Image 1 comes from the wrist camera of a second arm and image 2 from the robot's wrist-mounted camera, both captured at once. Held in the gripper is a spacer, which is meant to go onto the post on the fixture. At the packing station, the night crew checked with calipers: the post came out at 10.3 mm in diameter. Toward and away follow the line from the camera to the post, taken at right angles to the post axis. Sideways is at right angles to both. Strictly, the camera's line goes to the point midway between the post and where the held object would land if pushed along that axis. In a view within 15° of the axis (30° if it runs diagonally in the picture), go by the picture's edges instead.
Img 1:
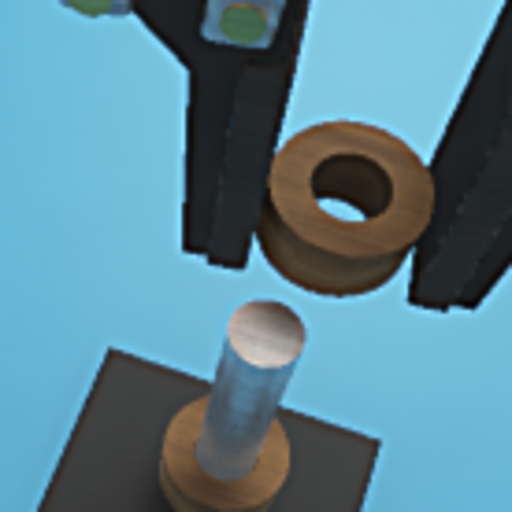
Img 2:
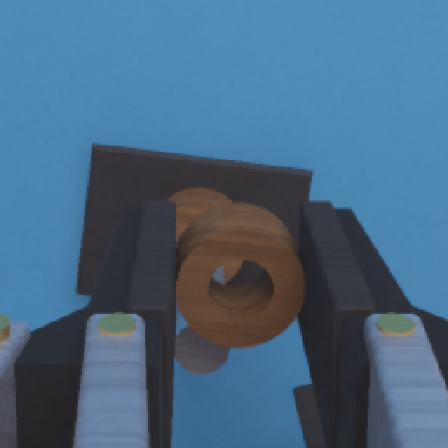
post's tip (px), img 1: x=266, y=332
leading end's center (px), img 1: x=331, y=231
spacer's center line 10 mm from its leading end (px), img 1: x=350, y=189
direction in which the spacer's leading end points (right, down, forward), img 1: [-0.01, 0.40, 0.91]
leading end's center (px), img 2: x=235, y=258
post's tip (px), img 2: x=201, y=348
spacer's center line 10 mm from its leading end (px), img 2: x=240, y=287
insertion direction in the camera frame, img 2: [-0.01, -0.19, 0.98]
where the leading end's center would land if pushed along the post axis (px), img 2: x=235, y=257
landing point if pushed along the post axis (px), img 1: x=330, y=234
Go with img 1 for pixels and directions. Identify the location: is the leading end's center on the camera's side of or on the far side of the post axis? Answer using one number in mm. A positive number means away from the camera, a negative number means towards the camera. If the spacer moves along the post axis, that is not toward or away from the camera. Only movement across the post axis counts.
+18.3
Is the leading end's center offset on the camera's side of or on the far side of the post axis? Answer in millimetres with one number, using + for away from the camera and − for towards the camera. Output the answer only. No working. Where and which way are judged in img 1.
+18.3
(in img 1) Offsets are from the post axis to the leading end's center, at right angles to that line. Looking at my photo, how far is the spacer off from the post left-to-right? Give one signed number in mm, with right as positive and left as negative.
+3.5 mm
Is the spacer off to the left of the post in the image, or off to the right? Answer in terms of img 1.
It's off to the right.
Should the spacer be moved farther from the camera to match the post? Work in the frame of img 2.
Yes
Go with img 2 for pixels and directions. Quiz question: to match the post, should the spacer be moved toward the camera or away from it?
Away from it
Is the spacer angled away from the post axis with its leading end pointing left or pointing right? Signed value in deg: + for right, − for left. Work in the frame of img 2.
-2
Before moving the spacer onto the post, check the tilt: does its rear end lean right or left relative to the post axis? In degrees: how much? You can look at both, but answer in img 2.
2° right
